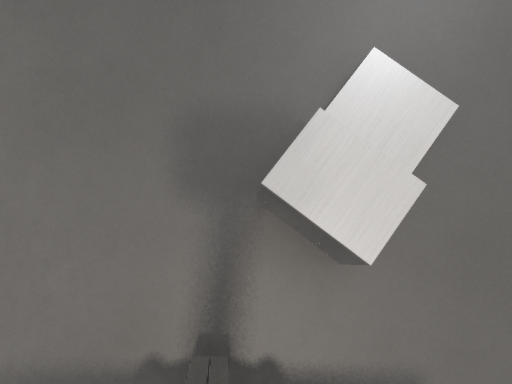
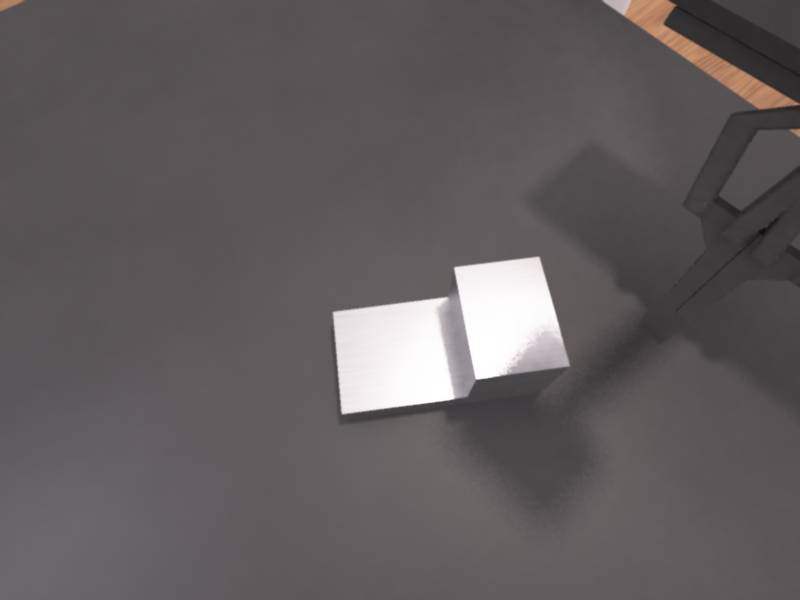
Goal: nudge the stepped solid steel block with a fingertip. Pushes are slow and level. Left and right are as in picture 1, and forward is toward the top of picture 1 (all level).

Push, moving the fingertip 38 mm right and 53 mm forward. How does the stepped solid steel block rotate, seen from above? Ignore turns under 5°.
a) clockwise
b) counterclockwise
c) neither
c

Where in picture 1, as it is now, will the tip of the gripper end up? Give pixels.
(322, 209)

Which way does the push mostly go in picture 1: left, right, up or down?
up

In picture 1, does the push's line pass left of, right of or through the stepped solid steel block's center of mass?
Through it
